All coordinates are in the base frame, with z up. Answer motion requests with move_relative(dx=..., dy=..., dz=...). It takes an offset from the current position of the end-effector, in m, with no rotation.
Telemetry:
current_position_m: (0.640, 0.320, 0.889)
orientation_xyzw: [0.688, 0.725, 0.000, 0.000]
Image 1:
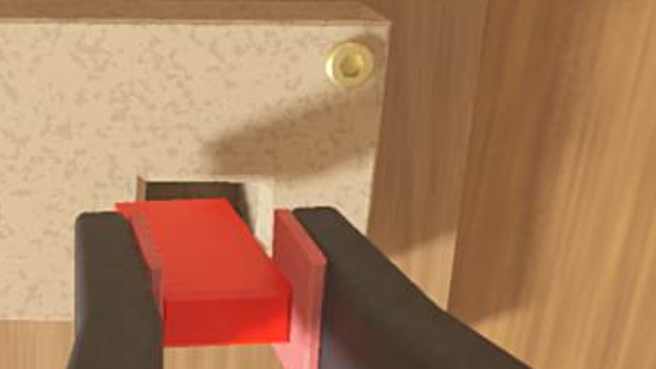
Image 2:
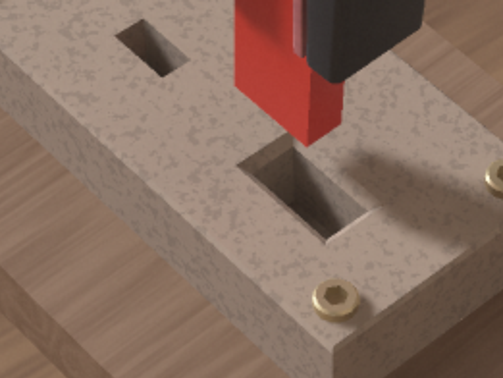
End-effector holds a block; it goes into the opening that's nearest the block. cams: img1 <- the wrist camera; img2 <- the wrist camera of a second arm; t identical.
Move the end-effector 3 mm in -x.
move_relative(dx=-0.003, dy=0.000, dz=0.000)
